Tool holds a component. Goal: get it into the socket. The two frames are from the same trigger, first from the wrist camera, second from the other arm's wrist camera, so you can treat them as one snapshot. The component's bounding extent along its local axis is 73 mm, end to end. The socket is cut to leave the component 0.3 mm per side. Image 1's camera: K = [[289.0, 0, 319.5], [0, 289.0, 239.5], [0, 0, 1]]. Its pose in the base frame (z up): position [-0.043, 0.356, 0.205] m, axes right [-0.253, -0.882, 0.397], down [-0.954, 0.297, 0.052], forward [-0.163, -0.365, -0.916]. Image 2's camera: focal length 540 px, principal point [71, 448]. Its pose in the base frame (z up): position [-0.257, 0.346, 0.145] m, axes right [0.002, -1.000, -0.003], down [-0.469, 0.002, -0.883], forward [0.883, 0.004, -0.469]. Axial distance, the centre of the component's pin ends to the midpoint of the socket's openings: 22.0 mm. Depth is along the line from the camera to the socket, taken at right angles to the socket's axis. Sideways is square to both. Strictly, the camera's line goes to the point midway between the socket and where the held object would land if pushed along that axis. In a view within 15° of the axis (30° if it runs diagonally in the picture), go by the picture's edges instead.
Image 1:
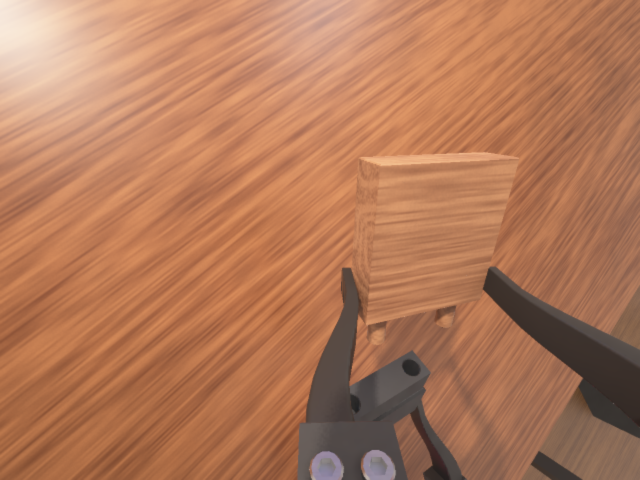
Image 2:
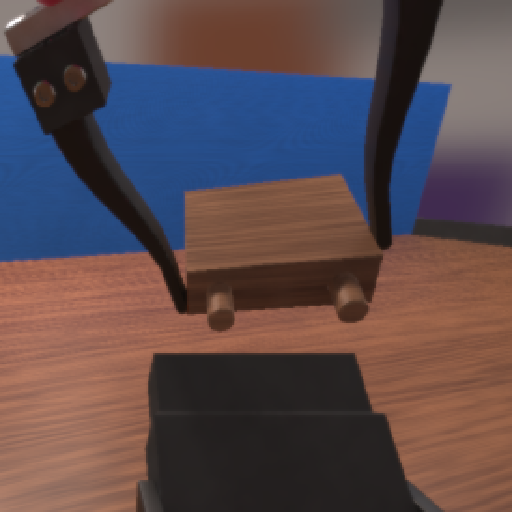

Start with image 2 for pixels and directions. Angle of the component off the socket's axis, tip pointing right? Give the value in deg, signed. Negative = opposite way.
-1
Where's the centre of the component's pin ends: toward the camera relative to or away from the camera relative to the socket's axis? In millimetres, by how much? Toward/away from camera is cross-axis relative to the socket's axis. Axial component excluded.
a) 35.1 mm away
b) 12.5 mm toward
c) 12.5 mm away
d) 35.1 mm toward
c
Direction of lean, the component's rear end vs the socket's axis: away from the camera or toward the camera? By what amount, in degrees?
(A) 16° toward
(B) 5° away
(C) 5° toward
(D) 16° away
D
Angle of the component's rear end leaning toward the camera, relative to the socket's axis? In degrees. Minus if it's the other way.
-16
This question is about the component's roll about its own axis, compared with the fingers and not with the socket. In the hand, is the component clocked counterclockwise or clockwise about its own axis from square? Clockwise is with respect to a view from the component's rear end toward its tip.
Counterclockwise
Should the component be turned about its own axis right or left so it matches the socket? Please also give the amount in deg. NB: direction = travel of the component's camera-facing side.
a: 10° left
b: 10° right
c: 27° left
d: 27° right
b
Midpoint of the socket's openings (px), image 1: [382, 384]
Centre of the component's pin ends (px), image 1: [410, 331]
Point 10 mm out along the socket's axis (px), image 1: [385, 374]
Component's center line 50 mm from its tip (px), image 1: [428, 222]
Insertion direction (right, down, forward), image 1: [-0.01, 0.76, 0.65]
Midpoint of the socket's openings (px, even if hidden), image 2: [246, 369]
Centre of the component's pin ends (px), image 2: [286, 317]
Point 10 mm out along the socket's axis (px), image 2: [240, 336]
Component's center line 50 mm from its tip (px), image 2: [265, 232]
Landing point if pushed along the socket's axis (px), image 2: [302, 384]
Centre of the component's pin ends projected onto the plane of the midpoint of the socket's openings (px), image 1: [400, 356]
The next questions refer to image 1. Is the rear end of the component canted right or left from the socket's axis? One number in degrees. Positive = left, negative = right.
8
